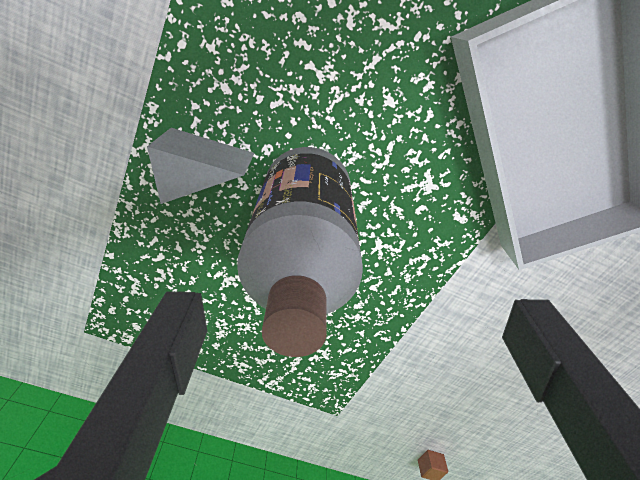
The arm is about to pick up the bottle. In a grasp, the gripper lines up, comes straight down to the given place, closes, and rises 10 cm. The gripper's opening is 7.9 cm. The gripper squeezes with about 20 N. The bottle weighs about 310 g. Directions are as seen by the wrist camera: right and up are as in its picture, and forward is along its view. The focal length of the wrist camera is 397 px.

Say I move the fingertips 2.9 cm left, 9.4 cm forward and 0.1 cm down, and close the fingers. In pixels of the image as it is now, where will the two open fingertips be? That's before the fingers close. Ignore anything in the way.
[201, 279] and [360, 283]

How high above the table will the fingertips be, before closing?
12.5 cm

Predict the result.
It's held firmly, and lifts cleanly.

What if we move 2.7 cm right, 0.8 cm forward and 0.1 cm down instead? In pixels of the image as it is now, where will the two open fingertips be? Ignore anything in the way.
[309, 309] and [589, 316]

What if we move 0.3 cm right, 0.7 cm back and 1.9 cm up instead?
[208, 237] and [534, 244]

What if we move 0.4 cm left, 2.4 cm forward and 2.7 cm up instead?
[214, 214] and [459, 220]

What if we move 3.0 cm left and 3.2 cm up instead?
[90, 190] and [393, 197]
